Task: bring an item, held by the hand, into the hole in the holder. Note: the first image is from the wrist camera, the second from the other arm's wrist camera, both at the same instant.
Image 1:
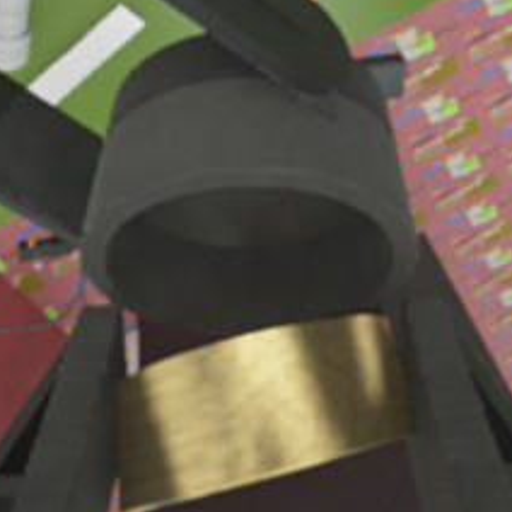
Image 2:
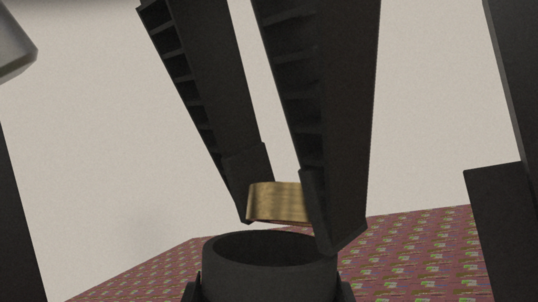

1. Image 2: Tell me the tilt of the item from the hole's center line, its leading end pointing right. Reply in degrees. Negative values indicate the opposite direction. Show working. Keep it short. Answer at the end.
Leading end at [298, 224]
10 mm back along its center line: [300, 197]
If it were straight, that would be at [299, 197]
The difference has a component of 1.1 px right
At about 2.65 px/mm, that's 1.1 / 2.65 = 0.4 mm
Its rear end leans asin(0.4 / 10) = 2° that way, so its leading end points left
Final answer: -2
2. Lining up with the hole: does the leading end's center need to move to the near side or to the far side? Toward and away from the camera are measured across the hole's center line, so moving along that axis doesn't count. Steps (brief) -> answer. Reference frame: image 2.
Image 2: leading end at [298, 224], hole at [270, 246]
Image 1: leading end at [255, 357], hole at [250, 267]
Let g be the gap along the axis, d the offset away from image 2's camera, and s the offset to the right in image 2
s ≈ 10.1 mm
In image 2 it looks 8.6 mm out along the axis: 0.96 g + 0.29 d - 0.01 s = 8.6
In image 1 it looks 0.8 mm across the axis (right is positive): 0.77 d - 0.63 s = 0.8
Solving: g = 6.3 mm, d = 9.3 mm
Final answer: near side
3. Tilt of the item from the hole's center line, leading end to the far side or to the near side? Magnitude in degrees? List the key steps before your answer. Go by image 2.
If it were straight, the item would be seen about 76° from end-on
It's seen about 93° from end-on
Its rear end leans 93 - 76 = 17° to the far side, so its leading end points to the near side
Final answer: near side, 17°
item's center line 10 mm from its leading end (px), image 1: [269, 444]
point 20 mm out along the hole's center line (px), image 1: [249, 449]
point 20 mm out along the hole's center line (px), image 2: [272, 190]
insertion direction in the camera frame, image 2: [-0.04, 1.00, 0.05]
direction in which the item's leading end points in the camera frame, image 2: [-0.09, 0.97, -0.22]
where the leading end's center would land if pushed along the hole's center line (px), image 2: [298, 240]
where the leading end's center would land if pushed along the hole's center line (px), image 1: [255, 310]
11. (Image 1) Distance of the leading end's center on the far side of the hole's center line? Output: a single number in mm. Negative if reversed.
13.7
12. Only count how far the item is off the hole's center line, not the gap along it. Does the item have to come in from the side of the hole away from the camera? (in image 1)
Yes
